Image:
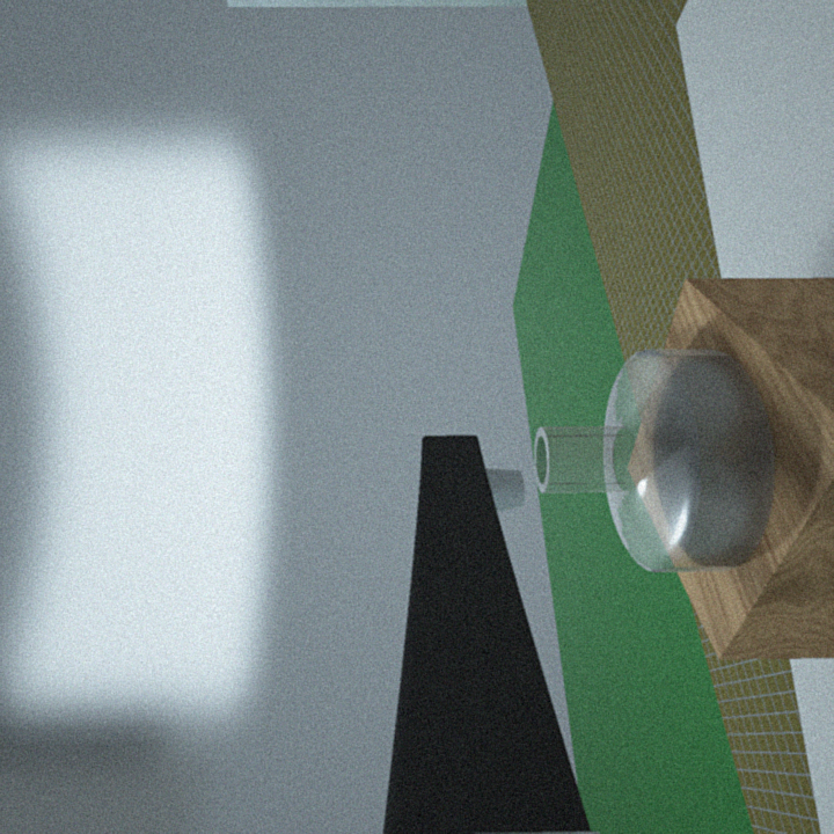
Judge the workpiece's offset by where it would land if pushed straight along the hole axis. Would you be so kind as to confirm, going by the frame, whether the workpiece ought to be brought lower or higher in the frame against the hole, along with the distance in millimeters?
Higher, 8.9 mm
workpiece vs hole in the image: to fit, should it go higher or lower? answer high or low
high
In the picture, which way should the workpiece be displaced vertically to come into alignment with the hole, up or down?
Up
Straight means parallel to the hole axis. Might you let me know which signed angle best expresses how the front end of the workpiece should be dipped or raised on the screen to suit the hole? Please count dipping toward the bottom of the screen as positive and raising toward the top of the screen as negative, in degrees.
+3°
